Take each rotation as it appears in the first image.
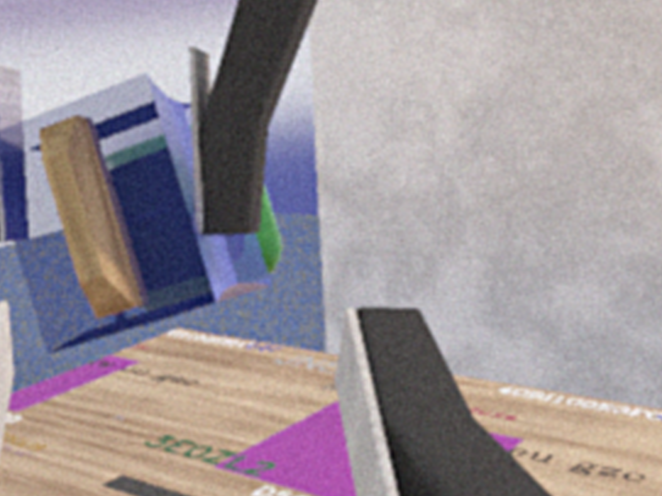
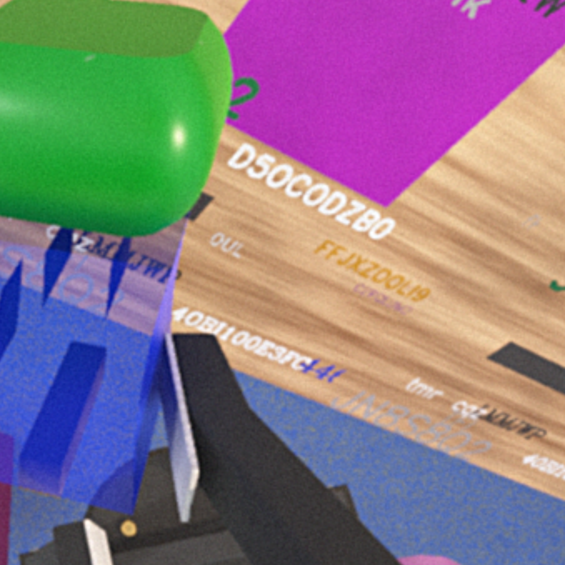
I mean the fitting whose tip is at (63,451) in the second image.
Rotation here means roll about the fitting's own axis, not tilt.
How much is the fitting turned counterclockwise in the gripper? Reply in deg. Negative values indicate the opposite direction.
16
